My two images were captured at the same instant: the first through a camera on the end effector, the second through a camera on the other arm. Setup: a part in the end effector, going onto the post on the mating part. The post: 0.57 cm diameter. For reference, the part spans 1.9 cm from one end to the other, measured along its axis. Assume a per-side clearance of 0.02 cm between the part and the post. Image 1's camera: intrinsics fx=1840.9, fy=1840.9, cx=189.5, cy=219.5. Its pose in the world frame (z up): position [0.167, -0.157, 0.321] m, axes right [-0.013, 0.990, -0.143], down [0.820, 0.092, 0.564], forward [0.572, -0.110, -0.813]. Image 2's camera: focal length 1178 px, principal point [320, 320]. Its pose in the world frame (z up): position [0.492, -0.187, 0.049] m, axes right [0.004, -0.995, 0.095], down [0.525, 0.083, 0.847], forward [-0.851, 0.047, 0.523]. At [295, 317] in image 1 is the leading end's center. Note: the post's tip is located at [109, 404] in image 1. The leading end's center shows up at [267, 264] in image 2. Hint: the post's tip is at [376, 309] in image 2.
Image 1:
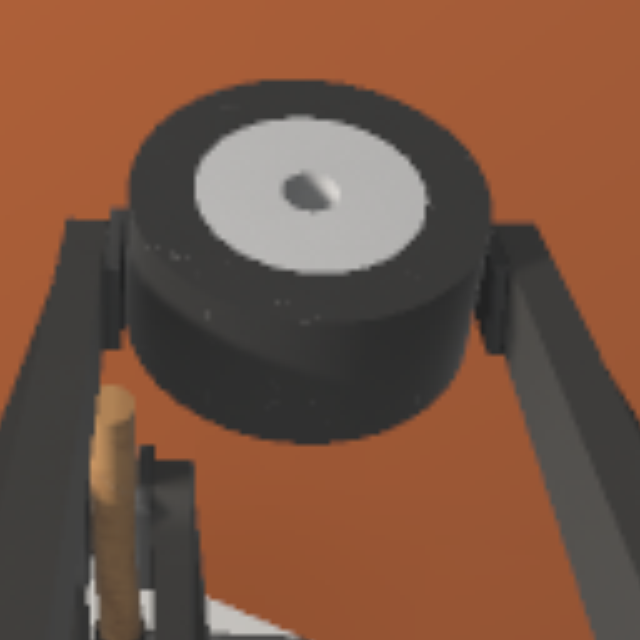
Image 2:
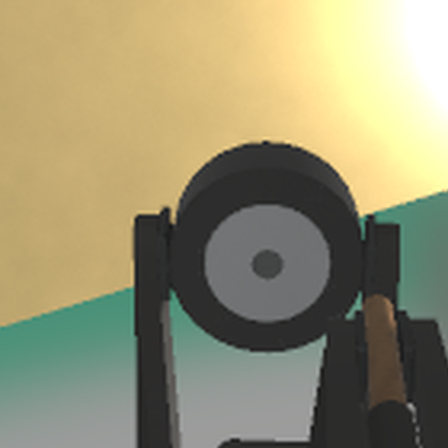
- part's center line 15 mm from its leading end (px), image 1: [307, 219]
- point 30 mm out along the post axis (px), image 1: [101, 216]
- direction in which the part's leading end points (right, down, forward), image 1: [-0.05, 0.74, 0.68]
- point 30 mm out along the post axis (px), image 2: [370, 257]
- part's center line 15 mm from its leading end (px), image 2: [267, 238]
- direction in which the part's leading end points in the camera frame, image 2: [0.04, 0.41, -0.91]
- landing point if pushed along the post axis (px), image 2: [265, 282]
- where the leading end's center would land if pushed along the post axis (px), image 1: [291, 375]
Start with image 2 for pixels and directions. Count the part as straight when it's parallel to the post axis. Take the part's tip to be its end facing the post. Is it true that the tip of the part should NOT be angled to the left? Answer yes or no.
no
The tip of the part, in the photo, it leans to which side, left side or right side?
right
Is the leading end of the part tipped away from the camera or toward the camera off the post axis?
away
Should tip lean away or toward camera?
toward
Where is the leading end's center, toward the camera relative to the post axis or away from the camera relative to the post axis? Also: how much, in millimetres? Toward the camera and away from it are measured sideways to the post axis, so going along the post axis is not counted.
toward, 5.4 mm
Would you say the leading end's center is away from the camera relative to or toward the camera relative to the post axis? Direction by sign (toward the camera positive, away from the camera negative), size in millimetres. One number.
5.4
